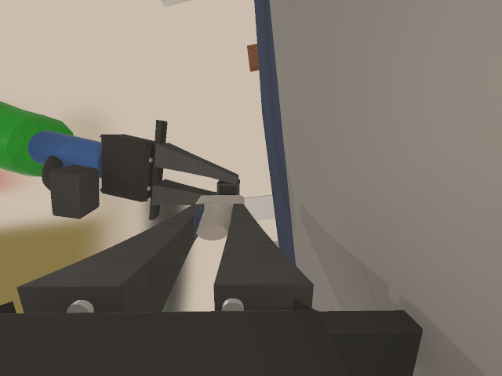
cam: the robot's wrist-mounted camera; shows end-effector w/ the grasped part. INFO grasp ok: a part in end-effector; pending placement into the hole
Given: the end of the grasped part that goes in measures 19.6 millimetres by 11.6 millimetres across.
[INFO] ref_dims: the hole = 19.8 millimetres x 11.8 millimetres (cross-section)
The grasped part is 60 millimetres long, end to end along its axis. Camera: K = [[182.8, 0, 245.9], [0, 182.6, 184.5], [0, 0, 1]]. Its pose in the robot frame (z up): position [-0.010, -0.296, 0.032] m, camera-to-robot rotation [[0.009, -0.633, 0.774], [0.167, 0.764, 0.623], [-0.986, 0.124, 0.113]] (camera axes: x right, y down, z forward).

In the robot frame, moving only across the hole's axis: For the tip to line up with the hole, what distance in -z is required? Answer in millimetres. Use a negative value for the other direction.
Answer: -1.0
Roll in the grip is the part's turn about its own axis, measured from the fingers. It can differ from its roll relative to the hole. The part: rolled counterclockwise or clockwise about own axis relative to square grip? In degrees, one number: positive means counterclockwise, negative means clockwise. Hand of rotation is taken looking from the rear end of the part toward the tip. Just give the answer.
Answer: 0
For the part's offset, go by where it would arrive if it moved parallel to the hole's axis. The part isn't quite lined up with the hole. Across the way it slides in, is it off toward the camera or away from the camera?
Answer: toward
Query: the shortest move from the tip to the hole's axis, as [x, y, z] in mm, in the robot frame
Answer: [-2.2, 5.0, 1.0]
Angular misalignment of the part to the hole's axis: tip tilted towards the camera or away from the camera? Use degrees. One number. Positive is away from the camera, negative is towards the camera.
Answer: 0
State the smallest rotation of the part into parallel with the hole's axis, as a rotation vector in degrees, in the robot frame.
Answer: [0, 0, 0]
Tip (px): (223, 199)
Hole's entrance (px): (228, 191)
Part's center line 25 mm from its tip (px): (220, 209)
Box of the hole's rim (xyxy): [219, 186, 236, 196]
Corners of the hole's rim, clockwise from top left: (219, 186), (236, 186), (236, 196), (219, 195)
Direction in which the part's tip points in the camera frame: [0.00, -0.27, 0.96]
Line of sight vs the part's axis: 21 deg
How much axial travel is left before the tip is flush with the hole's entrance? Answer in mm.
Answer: Unclear at this size: probably 26 to 48 mm. A closer look would help.
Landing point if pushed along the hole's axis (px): (228, 186)
